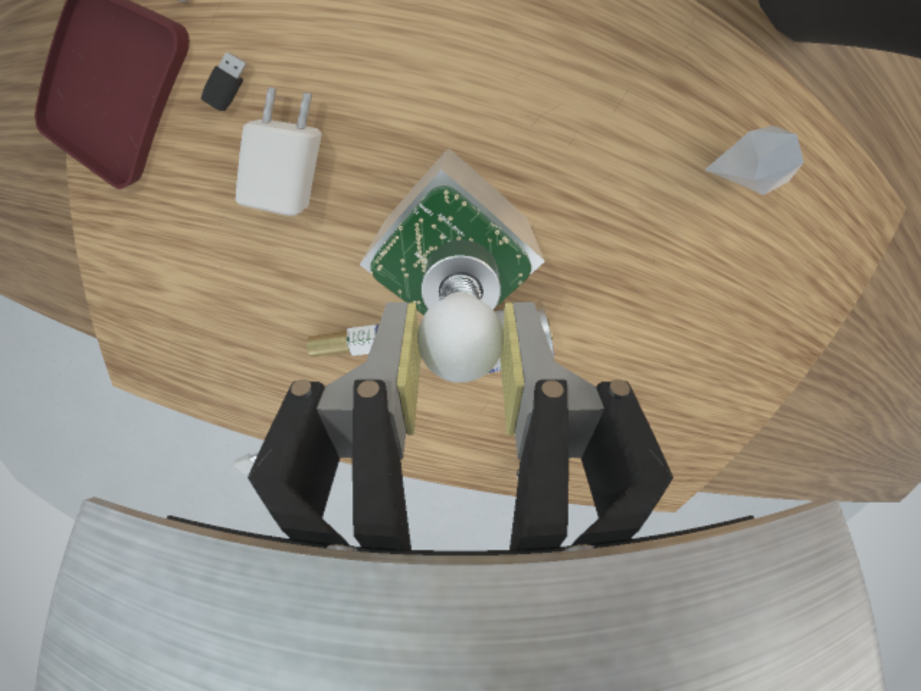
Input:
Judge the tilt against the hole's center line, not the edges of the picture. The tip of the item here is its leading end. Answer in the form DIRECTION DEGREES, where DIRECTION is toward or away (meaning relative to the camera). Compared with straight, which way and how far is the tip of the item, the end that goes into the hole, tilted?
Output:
away 2
